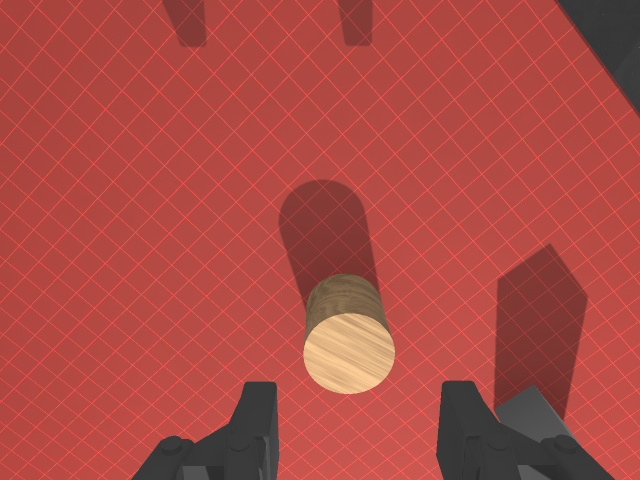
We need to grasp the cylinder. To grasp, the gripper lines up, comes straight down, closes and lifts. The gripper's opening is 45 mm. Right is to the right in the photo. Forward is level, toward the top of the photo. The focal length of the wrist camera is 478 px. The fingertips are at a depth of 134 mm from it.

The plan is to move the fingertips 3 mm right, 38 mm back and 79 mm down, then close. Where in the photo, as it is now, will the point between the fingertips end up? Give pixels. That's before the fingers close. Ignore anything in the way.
(350, 375)

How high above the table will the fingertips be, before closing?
20 mm

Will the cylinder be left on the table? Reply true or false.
true

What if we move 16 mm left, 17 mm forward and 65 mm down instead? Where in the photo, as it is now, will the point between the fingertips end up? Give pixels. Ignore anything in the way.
(307, 276)

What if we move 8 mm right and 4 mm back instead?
(387, 432)

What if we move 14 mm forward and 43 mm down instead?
(350, 308)
